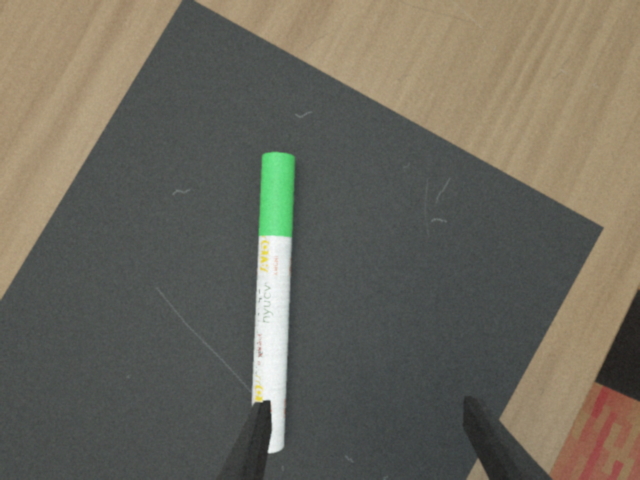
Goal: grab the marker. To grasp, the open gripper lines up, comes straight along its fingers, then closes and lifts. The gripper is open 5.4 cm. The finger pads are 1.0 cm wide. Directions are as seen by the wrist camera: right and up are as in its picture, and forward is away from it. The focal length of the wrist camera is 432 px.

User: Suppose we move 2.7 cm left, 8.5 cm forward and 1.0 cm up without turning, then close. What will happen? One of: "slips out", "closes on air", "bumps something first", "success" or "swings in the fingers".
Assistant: success

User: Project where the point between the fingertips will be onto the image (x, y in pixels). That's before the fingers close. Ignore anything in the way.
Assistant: (292, 320)

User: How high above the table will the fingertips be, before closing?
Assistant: 1.0 cm

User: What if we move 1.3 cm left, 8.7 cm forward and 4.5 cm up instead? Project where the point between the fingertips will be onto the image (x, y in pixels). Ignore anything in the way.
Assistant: (321, 248)

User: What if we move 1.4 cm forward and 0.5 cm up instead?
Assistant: (362, 379)
